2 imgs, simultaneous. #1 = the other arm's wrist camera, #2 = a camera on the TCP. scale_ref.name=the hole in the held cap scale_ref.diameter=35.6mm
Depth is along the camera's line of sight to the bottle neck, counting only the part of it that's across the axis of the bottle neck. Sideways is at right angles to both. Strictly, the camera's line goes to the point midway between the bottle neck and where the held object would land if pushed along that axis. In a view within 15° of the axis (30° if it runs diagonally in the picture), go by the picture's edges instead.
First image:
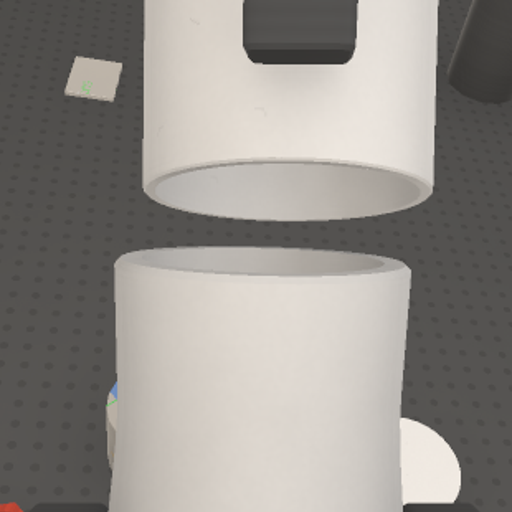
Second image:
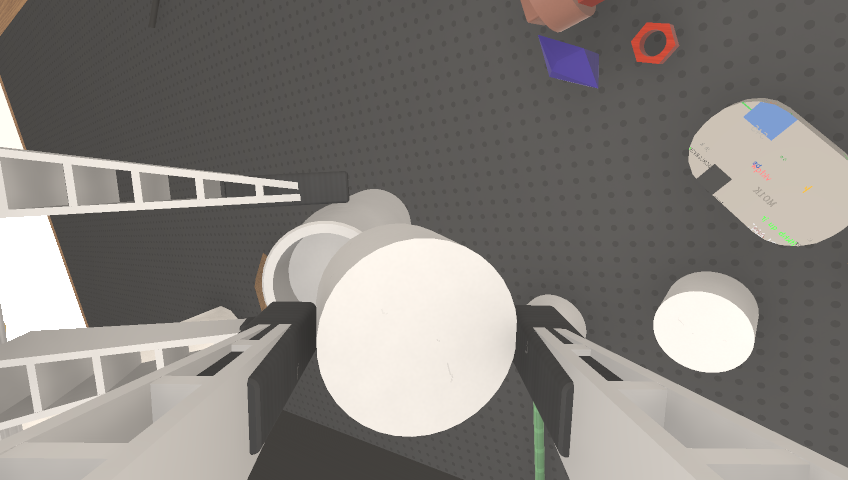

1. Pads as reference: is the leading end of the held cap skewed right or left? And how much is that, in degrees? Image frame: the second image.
12° left
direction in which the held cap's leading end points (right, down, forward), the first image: [-0.02, 1.00, 0.05]
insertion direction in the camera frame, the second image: [0.00, -0.16, 0.99]
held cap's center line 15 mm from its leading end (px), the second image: (409, 320)
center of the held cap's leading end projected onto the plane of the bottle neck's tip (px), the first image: (285, 245)
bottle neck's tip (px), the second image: (326, 286)

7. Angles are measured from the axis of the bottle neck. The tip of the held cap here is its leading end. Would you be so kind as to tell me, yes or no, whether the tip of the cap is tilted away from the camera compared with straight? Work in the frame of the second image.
Yes

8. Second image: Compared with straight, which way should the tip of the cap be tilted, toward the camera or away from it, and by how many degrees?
Toward the camera, 7°
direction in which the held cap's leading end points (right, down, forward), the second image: [-0.23, -0.13, 0.96]
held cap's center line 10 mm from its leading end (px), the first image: (288, 121)

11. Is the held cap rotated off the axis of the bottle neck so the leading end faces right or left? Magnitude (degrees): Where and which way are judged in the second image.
11° left
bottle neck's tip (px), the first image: (262, 258)
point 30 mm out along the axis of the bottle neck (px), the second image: (295, 325)
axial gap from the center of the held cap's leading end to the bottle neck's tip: 6.6 mm
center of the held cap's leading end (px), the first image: (286, 196)
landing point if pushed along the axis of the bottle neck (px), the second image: (398, 294)
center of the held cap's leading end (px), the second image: (397, 302)

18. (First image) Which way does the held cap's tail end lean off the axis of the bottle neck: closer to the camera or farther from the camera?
farther

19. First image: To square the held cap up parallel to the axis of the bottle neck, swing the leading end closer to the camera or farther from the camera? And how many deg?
13° farther
